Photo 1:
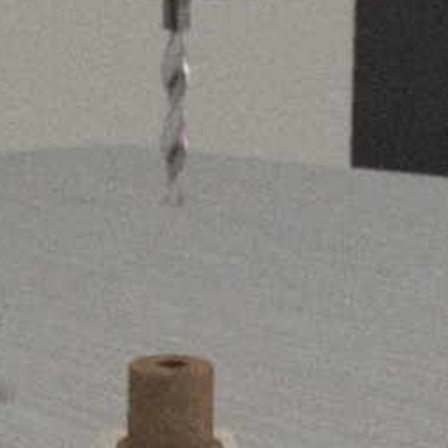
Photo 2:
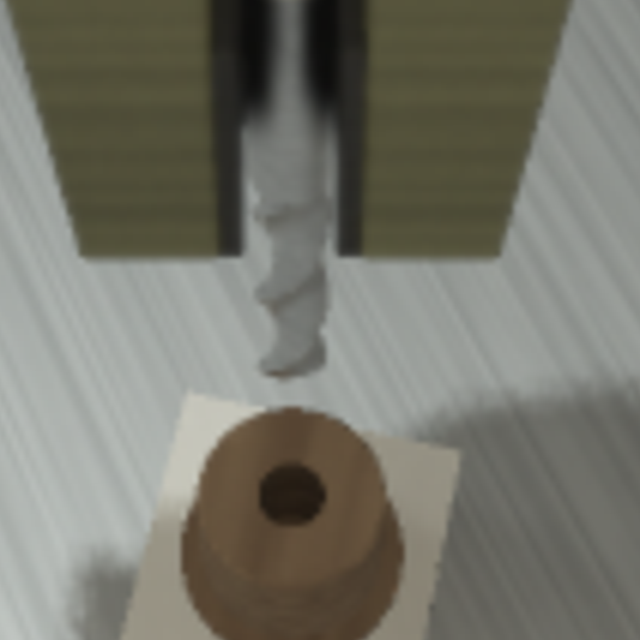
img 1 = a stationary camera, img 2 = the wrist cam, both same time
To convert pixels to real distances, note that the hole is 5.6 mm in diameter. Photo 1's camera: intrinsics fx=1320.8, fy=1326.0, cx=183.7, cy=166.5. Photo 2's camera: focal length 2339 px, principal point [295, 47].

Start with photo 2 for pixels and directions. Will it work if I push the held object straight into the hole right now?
Yes. It's lined up and straight, so guide it straight in.
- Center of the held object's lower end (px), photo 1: [173, 206]
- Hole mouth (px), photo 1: [171, 364]
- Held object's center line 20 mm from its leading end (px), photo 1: [175, 96]
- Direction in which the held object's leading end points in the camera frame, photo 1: [-0.02, 1.00, 0.10]
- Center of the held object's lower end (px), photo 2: [291, 363]
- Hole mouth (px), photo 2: [291, 495]
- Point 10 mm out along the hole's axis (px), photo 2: [291, 455]
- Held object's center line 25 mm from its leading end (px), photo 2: [290, 217]
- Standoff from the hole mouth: 29 mm
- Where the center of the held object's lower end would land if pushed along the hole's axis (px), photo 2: [292, 493]
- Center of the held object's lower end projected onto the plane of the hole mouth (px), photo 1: [171, 364]
